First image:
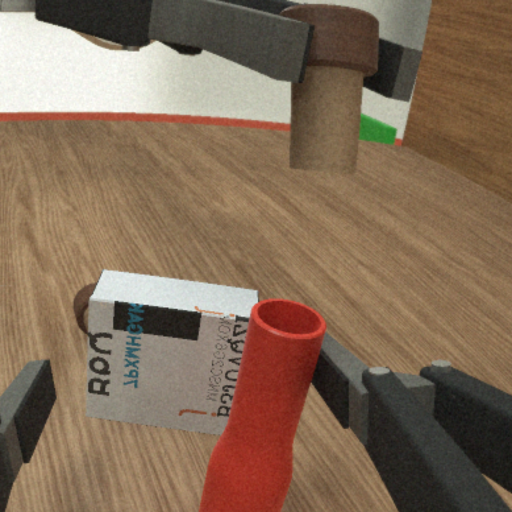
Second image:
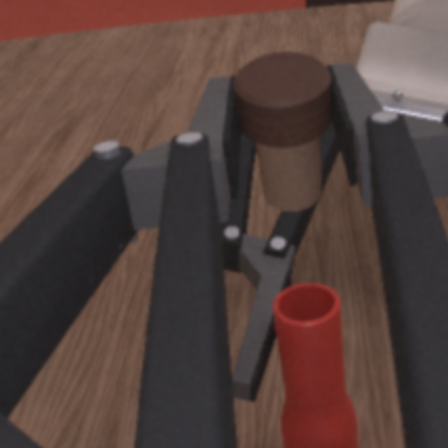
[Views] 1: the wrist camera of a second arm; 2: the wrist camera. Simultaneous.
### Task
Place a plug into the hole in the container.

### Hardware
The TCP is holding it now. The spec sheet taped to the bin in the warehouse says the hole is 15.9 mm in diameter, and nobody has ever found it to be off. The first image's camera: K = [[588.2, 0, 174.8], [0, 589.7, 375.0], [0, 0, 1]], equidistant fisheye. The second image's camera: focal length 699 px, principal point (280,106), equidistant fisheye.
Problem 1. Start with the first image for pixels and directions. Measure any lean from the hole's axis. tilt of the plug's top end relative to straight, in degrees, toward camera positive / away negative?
-10°
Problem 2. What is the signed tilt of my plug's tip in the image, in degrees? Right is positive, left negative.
8°
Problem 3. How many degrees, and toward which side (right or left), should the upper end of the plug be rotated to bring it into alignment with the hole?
8° to the right
